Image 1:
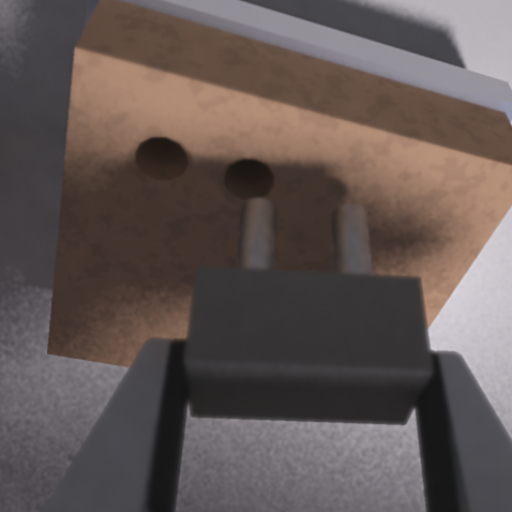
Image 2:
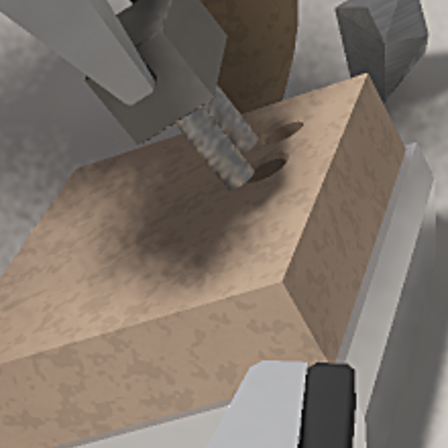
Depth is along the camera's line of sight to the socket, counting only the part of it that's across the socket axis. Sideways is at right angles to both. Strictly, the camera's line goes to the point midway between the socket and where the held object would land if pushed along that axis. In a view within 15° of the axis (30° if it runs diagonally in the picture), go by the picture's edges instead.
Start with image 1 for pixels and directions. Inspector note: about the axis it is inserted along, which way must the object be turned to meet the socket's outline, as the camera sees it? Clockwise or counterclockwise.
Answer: clockwise
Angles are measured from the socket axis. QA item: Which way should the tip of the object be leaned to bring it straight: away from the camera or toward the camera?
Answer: The tip should be leaned 9.2° away from the camera.
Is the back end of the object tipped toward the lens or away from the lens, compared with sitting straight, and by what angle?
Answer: Away from the lens, 9.2°
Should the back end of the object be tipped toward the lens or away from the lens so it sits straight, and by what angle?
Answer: Toward the lens, 9.2°
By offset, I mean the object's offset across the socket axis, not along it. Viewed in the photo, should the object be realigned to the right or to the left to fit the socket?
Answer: Left
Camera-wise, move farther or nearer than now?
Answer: Nearer
